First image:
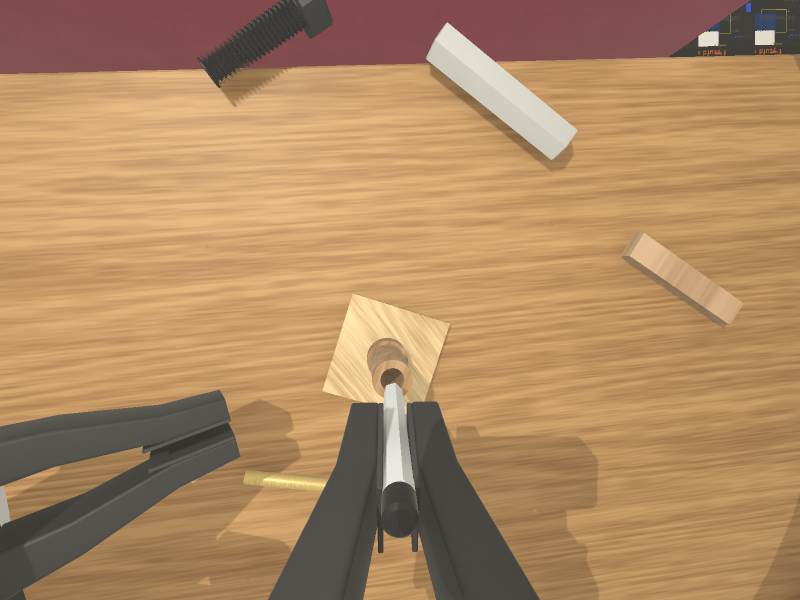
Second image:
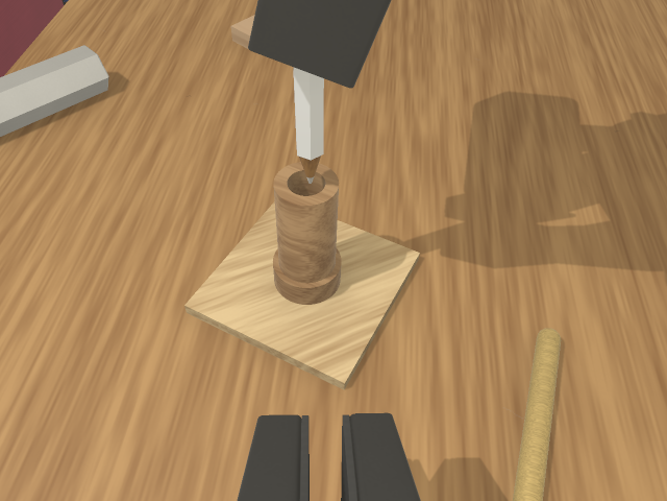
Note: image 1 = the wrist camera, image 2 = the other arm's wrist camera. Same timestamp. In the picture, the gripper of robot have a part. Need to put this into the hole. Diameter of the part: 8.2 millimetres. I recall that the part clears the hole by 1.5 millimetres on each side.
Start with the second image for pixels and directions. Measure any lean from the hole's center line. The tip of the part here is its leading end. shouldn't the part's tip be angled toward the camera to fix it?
yes
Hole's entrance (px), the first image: (392, 379)
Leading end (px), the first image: (392, 382)
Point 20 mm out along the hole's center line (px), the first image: (396, 394)
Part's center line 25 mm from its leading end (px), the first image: (393, 401)
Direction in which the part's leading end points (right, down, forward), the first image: [-0.04, -0.09, 1.00]
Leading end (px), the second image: (310, 182)
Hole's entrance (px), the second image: (306, 182)
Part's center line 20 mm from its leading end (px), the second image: (309, 129)
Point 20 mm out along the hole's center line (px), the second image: (305, 126)
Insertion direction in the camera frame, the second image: [-0.03, 0.66, 0.75]
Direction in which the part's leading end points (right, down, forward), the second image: [-0.02, 0.61, 0.79]
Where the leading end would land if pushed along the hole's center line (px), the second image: (310, 183)
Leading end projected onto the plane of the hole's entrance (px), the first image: (392, 382)
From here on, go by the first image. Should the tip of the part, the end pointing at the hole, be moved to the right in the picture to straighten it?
No
